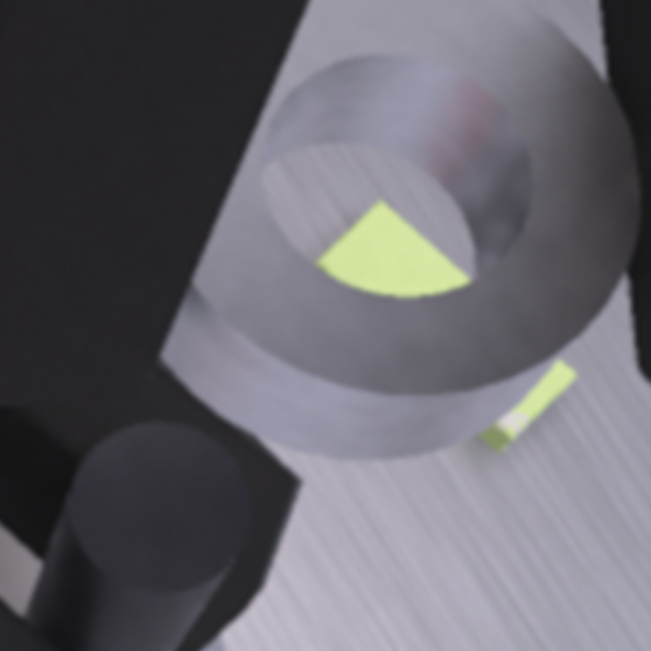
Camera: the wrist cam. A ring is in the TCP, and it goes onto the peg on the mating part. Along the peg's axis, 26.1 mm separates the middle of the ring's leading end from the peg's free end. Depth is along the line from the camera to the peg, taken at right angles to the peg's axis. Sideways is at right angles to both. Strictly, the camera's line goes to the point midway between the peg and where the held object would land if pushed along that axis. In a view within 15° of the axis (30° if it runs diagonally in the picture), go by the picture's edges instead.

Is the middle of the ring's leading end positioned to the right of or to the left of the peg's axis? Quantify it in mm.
2.4 mm right
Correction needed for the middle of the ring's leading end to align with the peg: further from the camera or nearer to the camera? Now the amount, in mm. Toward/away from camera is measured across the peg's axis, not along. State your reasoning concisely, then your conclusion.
Leading end at [348, 254], peg at [160, 506]
Gap along the axis ≈ 26.1 mm
Pushed straight on, it lands at [222, 475]
Its miss has a component of 56.0 px further from the camera
Scale that way ≈ 15.23 px/mm
Offset = 56.0 / 15.23 = 3.7 mm
=> 3.7 mm nearer
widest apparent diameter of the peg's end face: 182 px
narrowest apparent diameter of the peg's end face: 169 px
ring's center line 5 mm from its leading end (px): [385, 192]
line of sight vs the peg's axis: 25 degrees
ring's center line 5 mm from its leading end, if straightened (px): [381, 196]
